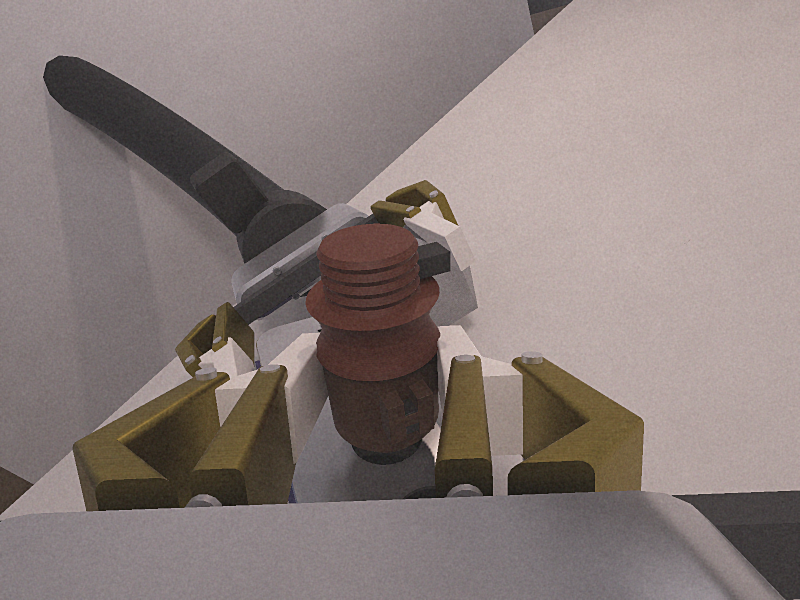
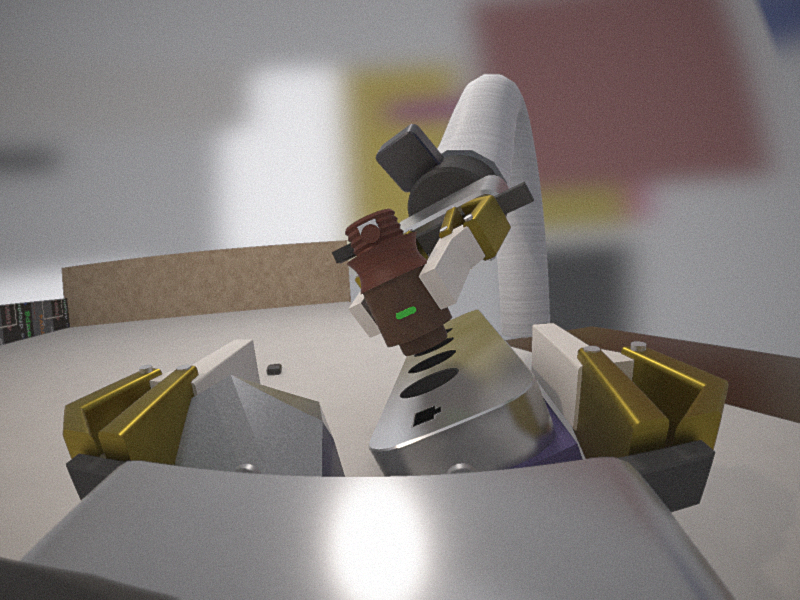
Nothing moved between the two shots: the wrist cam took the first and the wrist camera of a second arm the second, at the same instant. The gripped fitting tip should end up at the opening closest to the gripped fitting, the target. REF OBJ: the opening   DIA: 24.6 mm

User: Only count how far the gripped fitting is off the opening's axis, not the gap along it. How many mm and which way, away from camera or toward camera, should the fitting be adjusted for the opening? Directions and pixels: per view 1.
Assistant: 3.2 mm away from the camera.

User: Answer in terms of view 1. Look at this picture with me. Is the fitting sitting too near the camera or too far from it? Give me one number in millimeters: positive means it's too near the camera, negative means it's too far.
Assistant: +3.2 mm

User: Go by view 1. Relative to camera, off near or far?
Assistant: Near

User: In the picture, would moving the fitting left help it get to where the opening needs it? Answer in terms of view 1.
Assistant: Yes

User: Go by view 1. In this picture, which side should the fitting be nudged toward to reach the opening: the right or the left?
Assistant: It should be nudged toward the left.

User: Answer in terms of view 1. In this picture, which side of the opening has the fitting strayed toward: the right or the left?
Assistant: It has strayed toward the right.
